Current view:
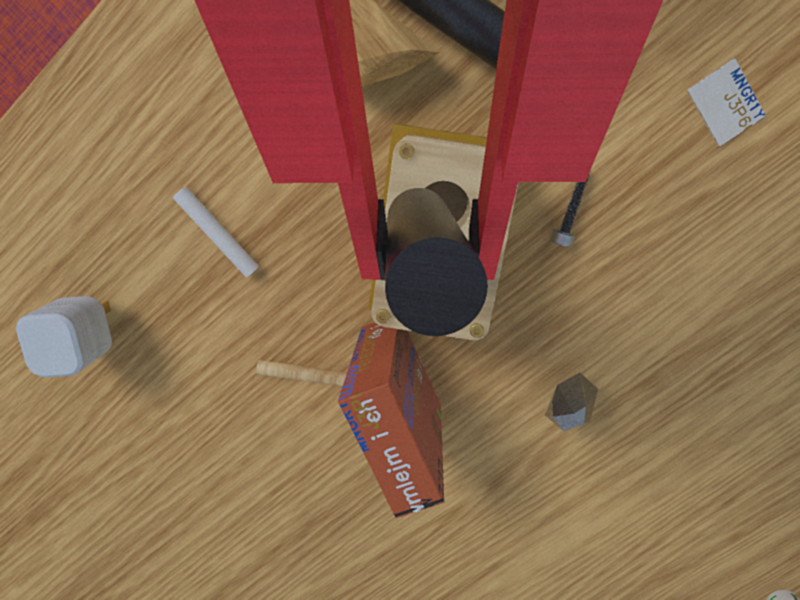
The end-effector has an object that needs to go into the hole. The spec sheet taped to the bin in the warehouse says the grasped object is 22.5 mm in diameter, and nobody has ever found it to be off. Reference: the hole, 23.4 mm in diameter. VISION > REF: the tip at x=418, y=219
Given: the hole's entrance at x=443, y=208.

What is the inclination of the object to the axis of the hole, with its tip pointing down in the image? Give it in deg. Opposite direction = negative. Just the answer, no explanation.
+0.2
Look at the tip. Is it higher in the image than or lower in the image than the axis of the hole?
Higher
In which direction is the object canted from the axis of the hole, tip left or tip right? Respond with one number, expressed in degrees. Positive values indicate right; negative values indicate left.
-3.7
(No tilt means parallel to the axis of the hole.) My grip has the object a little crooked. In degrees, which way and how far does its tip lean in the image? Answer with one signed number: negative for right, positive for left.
3.7°
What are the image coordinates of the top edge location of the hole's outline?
x=443, y=180
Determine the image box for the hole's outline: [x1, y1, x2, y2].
[415, 180, 470, 234]
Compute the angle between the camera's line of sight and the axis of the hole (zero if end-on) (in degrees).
8.8
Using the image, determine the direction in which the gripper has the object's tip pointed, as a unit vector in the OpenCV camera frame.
[-0.02, -0.30, 0.95]
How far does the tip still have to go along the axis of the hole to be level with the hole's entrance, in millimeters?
Unclear when looking along the axis: roughly 38 to 65 mm. A side view would help.
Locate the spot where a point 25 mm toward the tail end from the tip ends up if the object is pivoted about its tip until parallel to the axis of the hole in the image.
x=416, y=232
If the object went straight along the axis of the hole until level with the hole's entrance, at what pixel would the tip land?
x=420, y=202
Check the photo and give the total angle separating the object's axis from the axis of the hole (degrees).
3.7
